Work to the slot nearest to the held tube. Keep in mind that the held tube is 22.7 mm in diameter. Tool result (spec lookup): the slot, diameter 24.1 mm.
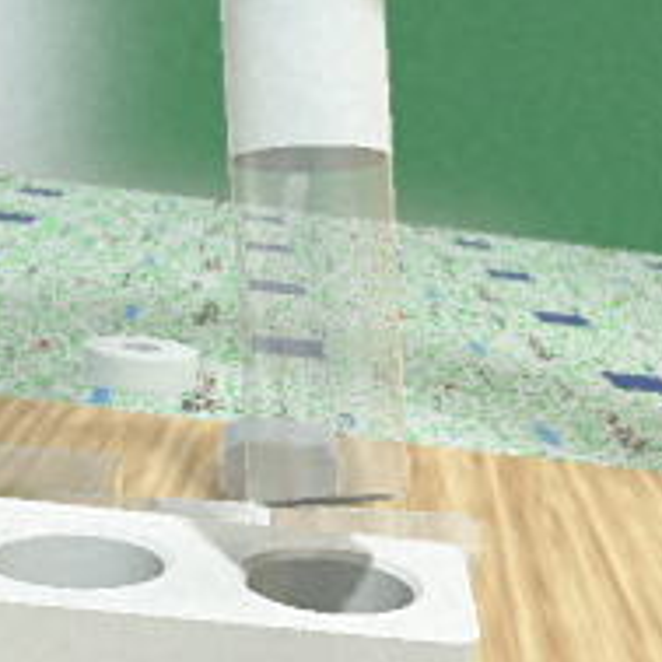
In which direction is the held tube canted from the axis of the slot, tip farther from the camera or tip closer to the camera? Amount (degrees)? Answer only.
13° closer

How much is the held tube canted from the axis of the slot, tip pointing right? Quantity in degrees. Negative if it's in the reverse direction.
10

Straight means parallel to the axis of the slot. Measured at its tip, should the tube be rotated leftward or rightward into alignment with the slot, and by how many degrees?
Leftward, 10°

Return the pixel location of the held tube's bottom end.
x=329, y=500

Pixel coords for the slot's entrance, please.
x=331, y=579

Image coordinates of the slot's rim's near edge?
x=328, y=610

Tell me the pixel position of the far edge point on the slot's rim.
x=334, y=551

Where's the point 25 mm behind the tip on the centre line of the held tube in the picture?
x=319, y=324

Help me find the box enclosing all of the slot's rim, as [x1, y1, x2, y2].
[246, 550, 415, 611]

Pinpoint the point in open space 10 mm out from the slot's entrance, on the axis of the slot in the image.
x=339, y=512

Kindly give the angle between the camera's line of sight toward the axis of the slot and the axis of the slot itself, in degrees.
70

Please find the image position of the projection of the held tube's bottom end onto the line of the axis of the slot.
x=340, y=505

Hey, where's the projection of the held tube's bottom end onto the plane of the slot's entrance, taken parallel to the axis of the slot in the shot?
x=320, y=574
